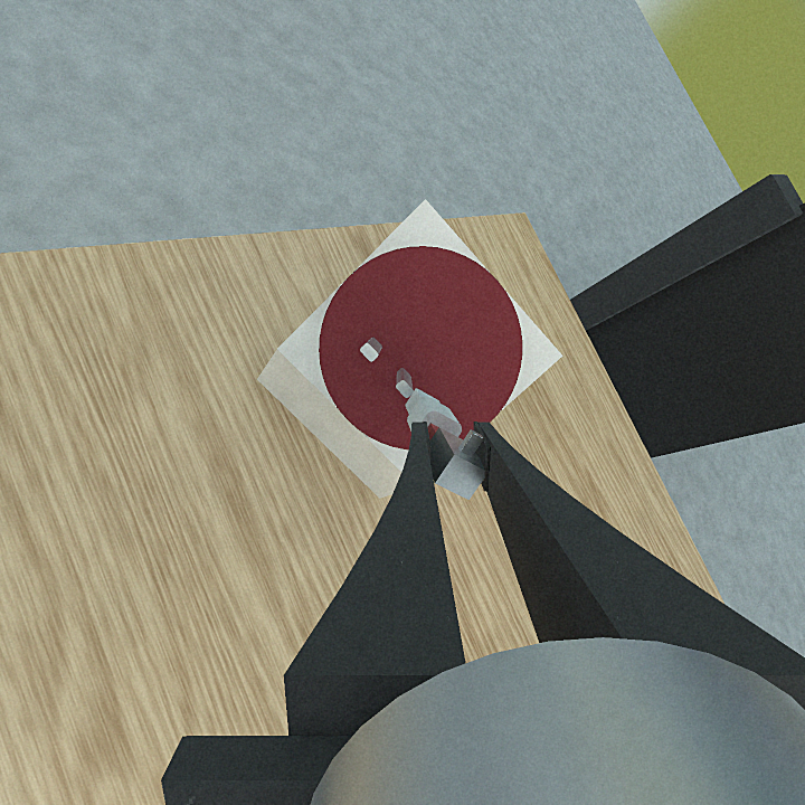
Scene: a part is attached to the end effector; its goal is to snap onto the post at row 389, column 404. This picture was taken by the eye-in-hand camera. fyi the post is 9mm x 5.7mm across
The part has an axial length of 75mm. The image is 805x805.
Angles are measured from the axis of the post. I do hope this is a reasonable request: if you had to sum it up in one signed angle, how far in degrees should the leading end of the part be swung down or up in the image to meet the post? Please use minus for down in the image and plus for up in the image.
-7.7°
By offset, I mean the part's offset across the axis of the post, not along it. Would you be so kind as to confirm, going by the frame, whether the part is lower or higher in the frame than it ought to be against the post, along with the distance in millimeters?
Lower, 4.5 mm
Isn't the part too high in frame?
No
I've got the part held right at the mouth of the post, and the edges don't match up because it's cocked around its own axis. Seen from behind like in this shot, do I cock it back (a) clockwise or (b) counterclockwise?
a
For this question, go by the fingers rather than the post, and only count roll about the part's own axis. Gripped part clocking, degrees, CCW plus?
-31.6°
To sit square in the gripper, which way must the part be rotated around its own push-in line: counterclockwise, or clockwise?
It must be rotated counterclockwise, by 31.6 degrees.
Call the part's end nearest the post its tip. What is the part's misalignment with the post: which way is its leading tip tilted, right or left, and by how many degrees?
Left, 7.5 degrees
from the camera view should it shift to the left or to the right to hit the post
to the left
